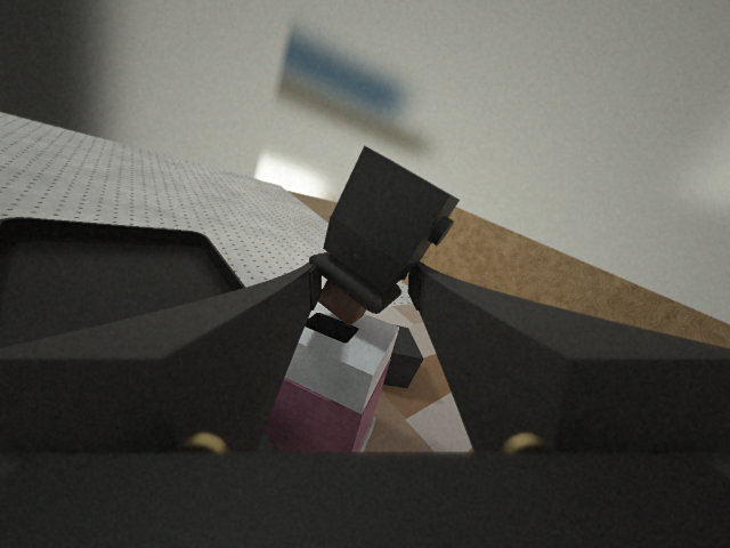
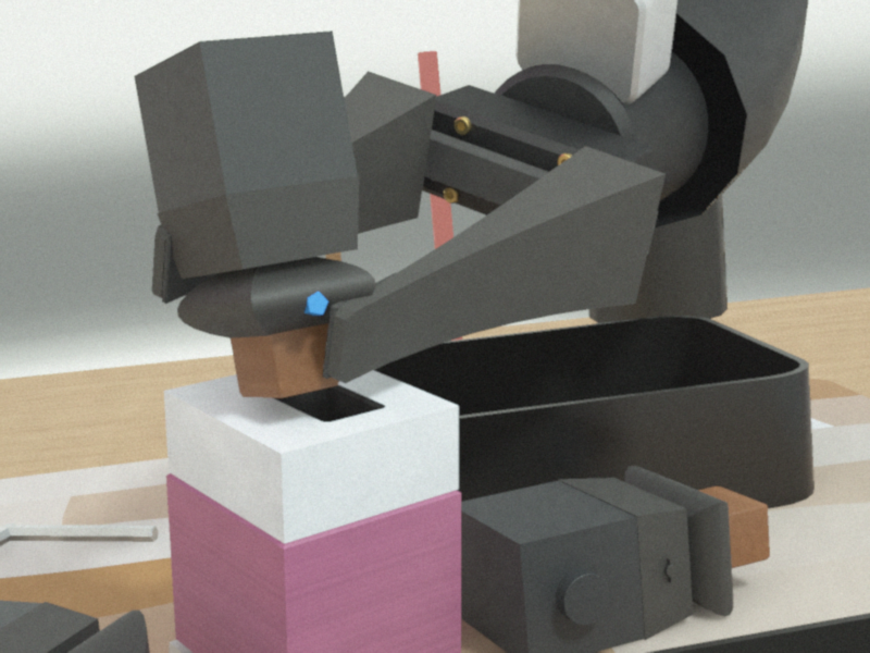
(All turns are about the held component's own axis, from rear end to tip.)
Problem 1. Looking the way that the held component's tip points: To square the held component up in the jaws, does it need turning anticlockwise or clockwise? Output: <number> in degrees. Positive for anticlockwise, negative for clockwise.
+28
